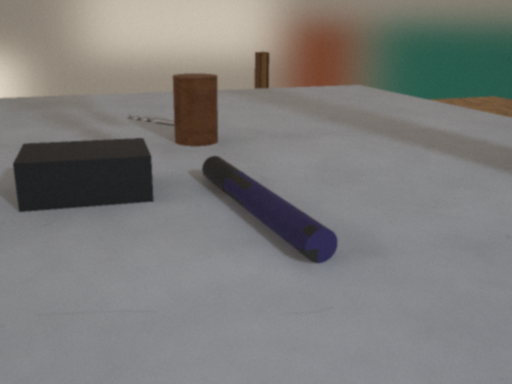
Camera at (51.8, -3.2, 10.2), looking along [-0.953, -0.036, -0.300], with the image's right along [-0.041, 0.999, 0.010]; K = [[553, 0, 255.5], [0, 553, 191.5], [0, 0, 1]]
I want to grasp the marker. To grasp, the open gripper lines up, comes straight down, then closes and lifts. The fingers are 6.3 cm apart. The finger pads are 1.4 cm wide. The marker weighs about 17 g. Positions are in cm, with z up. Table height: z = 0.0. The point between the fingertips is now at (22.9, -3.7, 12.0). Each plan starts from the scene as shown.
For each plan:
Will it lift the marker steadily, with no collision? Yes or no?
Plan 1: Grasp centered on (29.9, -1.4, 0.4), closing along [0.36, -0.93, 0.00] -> Yes
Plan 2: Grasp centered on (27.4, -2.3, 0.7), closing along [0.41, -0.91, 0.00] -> Yes
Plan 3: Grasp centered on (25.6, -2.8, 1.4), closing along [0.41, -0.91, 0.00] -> No
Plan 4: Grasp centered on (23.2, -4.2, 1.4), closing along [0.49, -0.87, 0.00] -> No
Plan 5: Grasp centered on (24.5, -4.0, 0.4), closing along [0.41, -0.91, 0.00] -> Yes
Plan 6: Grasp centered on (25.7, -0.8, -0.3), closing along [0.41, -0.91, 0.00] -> No
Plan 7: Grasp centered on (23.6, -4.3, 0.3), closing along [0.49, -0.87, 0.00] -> Yes
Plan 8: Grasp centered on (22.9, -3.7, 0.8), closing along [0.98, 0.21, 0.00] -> No
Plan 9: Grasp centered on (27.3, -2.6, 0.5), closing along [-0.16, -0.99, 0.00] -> Yes
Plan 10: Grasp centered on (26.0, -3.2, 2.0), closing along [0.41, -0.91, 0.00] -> No
